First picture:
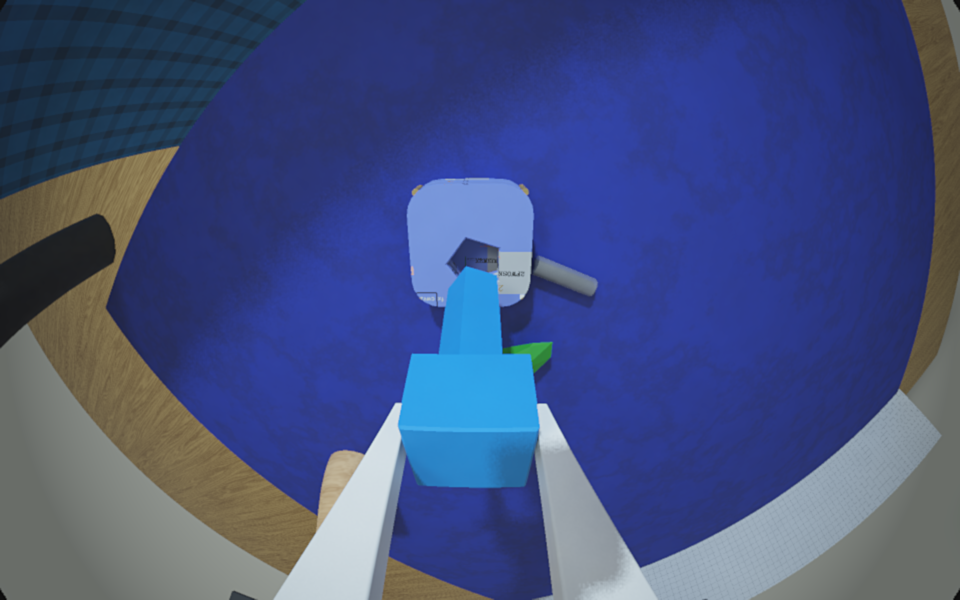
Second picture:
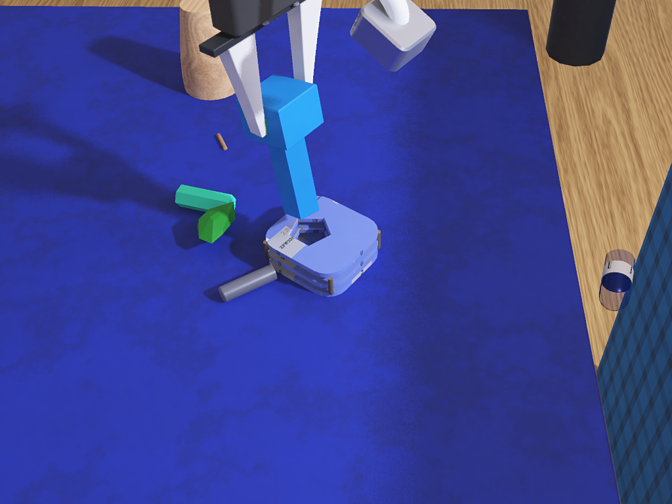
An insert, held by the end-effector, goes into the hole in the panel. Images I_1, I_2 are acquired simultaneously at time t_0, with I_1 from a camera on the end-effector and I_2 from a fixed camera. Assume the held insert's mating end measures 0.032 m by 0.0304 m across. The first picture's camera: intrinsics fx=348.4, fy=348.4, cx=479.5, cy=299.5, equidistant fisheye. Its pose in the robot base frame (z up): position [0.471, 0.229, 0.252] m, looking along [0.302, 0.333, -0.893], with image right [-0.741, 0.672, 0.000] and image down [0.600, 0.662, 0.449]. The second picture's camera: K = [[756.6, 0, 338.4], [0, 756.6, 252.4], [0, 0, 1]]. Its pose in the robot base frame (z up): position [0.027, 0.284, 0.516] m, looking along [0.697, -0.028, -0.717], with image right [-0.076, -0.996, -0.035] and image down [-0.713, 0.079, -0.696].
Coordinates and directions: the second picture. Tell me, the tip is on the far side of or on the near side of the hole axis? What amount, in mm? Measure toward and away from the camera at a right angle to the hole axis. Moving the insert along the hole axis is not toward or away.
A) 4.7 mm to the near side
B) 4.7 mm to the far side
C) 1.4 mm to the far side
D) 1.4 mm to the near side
B
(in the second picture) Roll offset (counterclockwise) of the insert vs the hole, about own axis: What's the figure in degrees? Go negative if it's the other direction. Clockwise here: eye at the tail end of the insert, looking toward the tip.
0
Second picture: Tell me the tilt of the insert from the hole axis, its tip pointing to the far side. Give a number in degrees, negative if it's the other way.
-6
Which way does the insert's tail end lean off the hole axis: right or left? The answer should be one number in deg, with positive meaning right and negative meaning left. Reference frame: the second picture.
-6
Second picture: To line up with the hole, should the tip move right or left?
right
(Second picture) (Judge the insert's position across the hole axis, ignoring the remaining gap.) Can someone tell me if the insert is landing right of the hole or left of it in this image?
It's landing left of it.
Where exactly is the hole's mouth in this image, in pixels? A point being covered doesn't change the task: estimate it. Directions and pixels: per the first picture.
(475, 264)
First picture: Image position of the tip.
(474, 287)
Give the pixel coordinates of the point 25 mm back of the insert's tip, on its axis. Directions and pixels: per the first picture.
(474, 311)
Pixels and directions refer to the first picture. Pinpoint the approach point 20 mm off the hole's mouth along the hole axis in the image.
(475, 276)
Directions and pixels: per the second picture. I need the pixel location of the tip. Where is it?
(302, 209)
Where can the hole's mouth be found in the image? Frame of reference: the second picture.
(309, 229)
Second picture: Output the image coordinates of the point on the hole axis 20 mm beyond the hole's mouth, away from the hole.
(308, 214)
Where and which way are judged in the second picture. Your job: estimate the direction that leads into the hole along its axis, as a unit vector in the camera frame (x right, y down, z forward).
[0.04, 0.70, 0.72]
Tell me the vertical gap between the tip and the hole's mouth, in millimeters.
22.1
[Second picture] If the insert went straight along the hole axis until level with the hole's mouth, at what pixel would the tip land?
(304, 226)
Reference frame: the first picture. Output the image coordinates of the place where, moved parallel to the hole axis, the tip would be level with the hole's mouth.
(475, 274)
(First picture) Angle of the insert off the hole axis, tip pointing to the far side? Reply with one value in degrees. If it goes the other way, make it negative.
-9
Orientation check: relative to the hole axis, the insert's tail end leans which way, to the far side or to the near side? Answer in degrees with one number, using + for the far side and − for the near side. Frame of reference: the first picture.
+9
